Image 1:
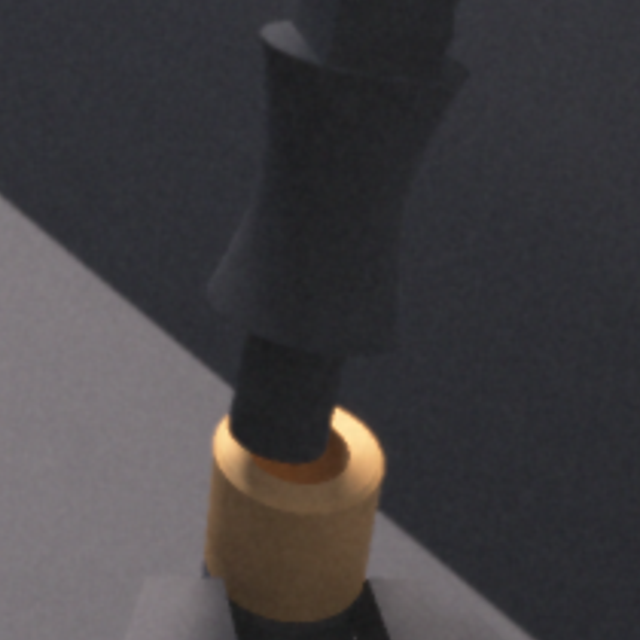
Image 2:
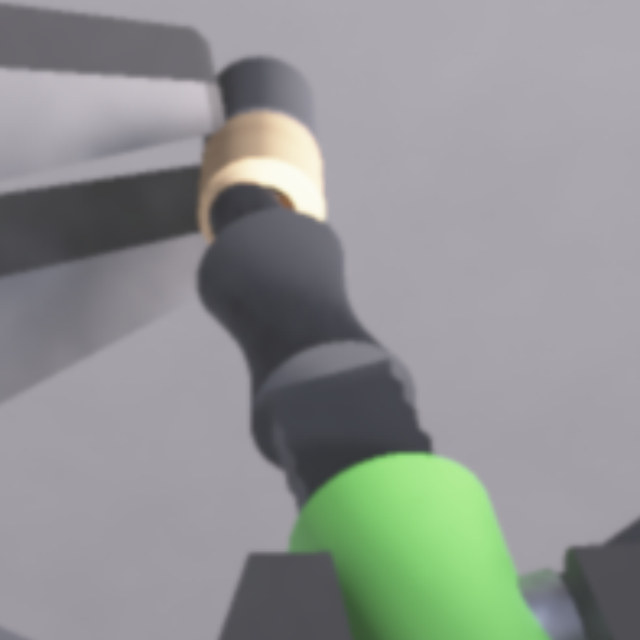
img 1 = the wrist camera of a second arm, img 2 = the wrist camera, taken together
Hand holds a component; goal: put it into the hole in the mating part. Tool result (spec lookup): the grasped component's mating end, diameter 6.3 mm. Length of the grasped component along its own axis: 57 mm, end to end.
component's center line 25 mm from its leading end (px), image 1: (361, 60)
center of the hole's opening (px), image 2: (260, 217)
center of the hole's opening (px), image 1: (298, 448)
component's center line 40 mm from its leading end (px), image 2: (401, 562)
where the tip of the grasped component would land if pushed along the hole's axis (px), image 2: (242, 199)
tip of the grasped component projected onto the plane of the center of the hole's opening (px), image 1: (272, 461)
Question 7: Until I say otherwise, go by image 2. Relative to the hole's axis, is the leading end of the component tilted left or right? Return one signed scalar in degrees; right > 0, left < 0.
-15
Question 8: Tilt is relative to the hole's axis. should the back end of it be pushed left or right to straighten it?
left
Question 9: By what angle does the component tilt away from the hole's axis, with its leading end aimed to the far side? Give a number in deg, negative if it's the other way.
-7
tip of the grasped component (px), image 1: (275, 439)
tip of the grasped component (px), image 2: (242, 210)
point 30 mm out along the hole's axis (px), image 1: (350, 35)
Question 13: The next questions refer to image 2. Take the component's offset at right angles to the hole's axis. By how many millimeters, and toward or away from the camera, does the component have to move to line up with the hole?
1.6 mm away from the camera.
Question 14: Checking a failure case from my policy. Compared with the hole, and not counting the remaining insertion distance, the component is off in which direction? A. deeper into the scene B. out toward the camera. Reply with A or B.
B
